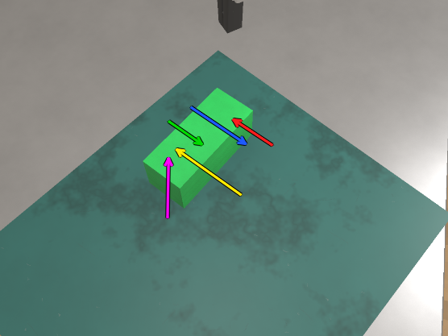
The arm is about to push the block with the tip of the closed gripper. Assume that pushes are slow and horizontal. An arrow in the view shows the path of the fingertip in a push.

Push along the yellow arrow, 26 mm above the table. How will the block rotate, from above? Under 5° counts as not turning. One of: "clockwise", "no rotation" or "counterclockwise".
clockwise
